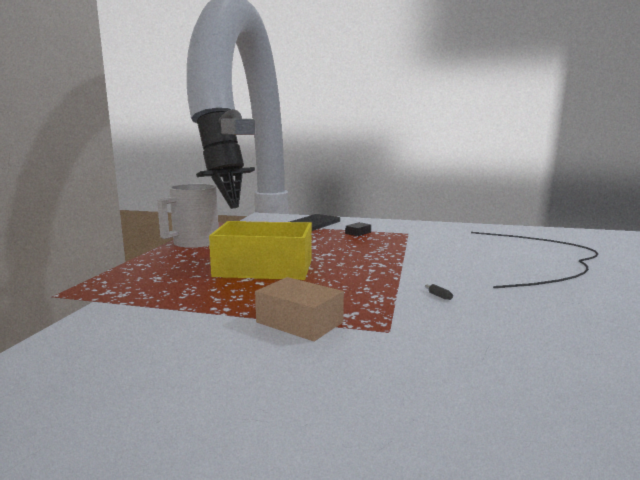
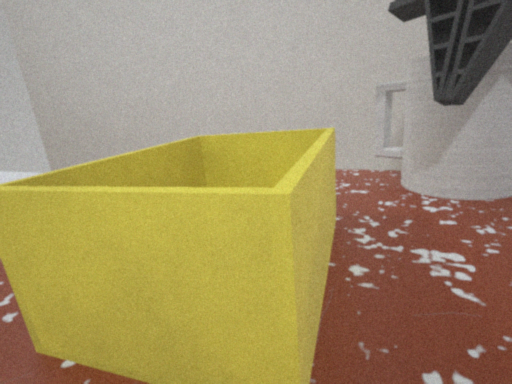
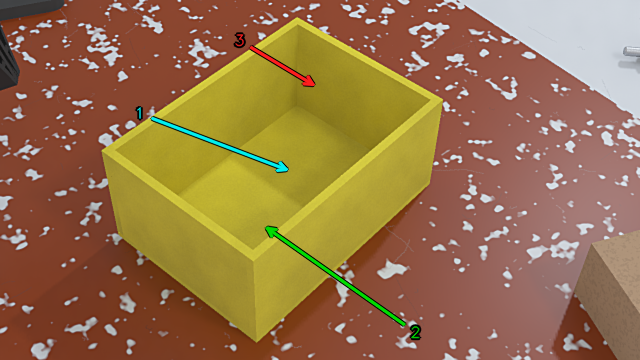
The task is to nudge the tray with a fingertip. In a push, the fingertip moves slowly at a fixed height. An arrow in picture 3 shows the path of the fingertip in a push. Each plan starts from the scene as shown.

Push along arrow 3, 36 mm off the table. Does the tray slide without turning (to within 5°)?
No

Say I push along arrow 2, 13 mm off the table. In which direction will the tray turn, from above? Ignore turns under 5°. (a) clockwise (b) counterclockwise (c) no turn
a
